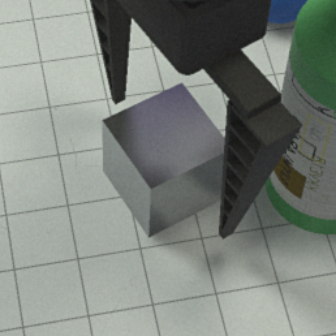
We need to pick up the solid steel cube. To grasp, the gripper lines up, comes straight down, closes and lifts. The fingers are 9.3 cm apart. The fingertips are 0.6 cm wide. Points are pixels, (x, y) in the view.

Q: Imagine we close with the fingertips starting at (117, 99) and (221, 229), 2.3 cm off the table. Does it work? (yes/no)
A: yes
